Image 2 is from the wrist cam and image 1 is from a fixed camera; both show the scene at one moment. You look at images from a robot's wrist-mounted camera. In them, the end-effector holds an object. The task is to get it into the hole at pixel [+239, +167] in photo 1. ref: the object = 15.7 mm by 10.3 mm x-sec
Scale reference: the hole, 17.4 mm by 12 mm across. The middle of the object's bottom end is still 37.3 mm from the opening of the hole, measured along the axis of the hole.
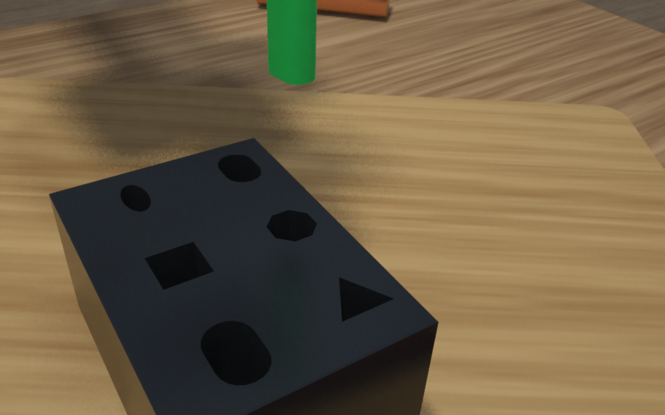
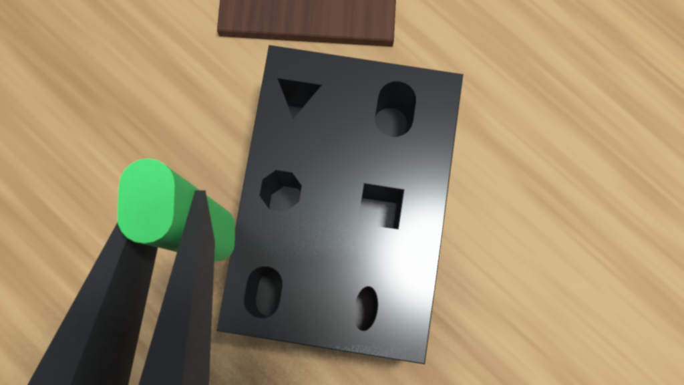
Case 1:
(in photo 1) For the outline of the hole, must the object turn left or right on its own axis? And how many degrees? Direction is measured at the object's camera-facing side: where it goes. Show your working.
Across its leading end, its midline runs from [277, 78] to [305, 69]
Matched to the hole, that would run from [276, 77] to [307, 70]
So it's rolled about 9° right
So: 9° left

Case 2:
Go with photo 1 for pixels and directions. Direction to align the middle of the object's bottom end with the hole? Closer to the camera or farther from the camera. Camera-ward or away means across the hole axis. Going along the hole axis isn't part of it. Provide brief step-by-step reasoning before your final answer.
Leading end at [291, 73], hole at [239, 167]
Gap along the axis ≈ 37.3 mm
Pushed straight in, it lands at [291, 178]
Its miss has a component of 12.2 px closer to the camera
Scale that way ≈ 1.7 px/mm
Offset = 12.2 / 1.7 = 7.2 mm
So: farther

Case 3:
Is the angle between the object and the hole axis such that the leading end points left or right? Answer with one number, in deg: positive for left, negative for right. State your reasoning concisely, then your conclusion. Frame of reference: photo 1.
Leading end at [291, 73]
20 mm back along its center line: [291, 6]
If it were straight, that would be at [292, 6]
The difference has a component of 0.5 px left
At about 3.65 px/mm, that's 0.5 / 3.65 = 0.1 mm
Its back end leans asin(0.1 / 20) = 0° that way
So: 0

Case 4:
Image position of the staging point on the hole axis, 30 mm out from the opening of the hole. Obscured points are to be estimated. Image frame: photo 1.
[235, 85]

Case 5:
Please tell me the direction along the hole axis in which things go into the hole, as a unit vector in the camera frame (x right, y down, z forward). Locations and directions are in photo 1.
[-0.04, 0.80, 0.60]

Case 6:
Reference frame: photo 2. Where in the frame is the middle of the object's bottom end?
[216, 234]

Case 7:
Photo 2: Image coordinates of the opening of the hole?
[263, 292]

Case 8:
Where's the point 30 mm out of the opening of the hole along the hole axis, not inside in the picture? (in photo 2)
[251, 289]

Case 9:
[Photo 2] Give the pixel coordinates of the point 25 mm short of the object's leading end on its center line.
[198, 225]

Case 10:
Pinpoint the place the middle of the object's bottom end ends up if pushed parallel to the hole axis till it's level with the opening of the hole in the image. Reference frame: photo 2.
[236, 245]
